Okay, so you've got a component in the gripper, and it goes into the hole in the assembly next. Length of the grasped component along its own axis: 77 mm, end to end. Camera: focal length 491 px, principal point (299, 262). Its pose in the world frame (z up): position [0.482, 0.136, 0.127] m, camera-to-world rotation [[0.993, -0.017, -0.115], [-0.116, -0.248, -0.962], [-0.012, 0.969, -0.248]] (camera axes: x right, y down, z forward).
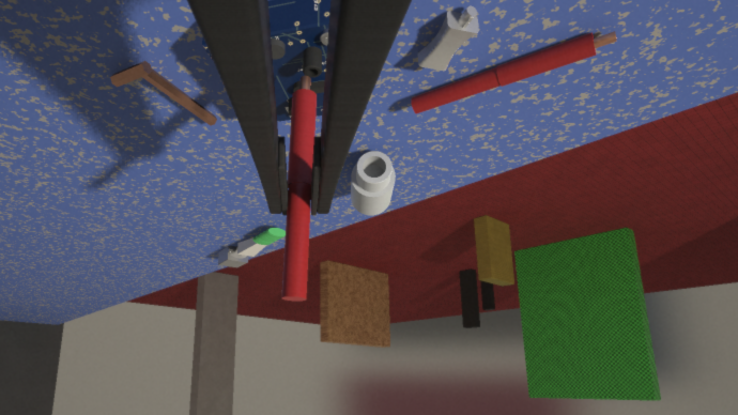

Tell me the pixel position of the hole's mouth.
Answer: (312, 72)

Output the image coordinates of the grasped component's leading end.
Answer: (305, 78)

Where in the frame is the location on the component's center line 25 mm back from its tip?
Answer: (302, 144)

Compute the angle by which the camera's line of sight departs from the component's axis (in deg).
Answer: 55

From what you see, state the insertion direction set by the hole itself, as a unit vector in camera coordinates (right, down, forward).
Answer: [0.01, -0.97, 0.25]

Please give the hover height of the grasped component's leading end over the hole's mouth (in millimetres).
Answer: 2.5

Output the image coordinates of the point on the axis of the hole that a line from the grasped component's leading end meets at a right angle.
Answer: (312, 78)

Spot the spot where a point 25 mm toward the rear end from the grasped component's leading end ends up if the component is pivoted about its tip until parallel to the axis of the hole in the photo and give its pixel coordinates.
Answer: (304, 144)

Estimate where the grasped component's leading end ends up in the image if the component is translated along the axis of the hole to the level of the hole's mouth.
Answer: (305, 72)

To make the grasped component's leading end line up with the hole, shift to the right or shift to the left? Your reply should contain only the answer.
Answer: right

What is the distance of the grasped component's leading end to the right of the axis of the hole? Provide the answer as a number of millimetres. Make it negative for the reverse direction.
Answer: -2.3

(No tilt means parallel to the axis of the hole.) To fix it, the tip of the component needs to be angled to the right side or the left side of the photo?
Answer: It needs to be angled to the left side.

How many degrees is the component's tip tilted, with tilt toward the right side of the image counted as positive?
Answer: 2°

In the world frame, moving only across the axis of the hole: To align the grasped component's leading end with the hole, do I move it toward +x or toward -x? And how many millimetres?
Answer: 2.3 mm +x

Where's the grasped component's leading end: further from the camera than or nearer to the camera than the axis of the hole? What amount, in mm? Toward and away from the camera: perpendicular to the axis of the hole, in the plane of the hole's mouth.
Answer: 0.2 mm nearer

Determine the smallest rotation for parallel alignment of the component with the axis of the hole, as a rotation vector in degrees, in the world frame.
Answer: [0, 2, 0]

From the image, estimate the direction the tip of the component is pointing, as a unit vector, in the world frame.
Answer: [0.04, 0.00, -1.00]
